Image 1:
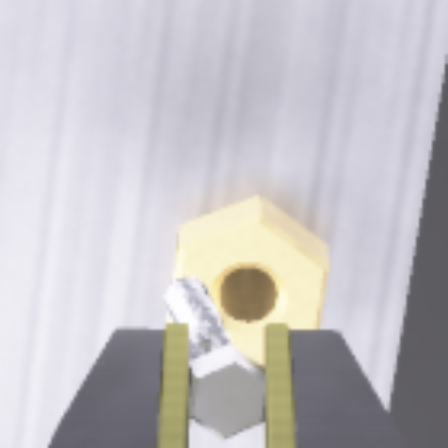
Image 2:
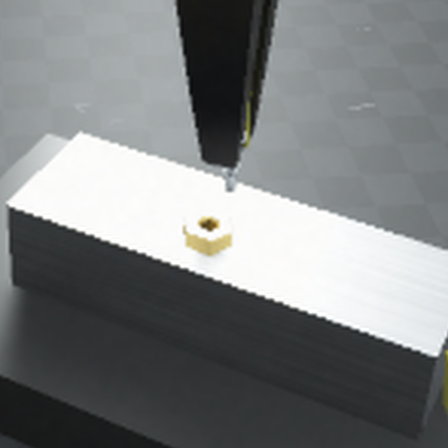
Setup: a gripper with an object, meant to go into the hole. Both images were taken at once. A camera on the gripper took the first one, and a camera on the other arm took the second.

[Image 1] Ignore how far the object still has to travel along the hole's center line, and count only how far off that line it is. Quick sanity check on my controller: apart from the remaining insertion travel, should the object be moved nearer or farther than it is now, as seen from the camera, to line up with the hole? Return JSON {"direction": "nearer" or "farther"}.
{"direction": "farther"}
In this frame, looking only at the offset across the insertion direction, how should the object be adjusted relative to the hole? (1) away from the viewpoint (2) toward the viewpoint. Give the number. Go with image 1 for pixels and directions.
1
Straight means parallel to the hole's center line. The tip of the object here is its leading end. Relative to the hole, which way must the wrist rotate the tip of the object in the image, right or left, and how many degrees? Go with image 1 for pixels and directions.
Right, 9 degrees
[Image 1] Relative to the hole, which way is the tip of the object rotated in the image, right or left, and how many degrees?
Left, 9 degrees
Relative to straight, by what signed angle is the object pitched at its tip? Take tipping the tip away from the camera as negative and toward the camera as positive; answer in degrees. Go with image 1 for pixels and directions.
-2°
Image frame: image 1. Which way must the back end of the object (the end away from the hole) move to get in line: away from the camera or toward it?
Away from the camera
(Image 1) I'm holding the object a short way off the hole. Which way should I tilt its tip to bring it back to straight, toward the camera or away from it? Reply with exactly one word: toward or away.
toward
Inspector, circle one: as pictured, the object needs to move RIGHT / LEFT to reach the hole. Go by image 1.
Right
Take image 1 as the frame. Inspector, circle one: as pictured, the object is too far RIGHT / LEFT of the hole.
Left
